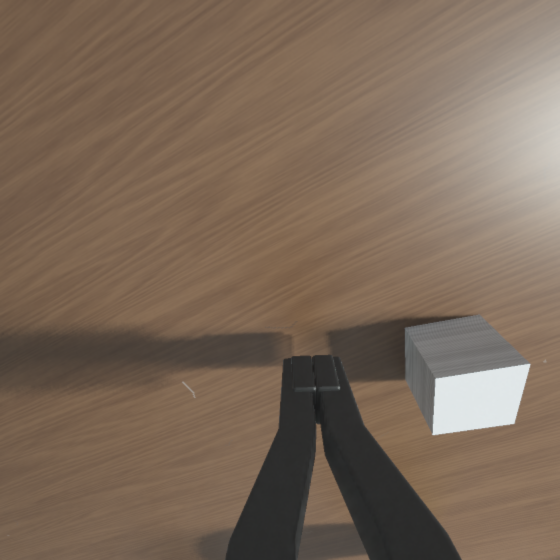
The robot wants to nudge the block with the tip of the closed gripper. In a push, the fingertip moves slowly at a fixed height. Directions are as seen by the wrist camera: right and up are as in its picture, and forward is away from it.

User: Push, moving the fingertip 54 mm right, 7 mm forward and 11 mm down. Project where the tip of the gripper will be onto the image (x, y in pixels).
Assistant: [436, 394]

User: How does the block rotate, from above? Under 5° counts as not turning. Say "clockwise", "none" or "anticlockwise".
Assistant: anticlockwise
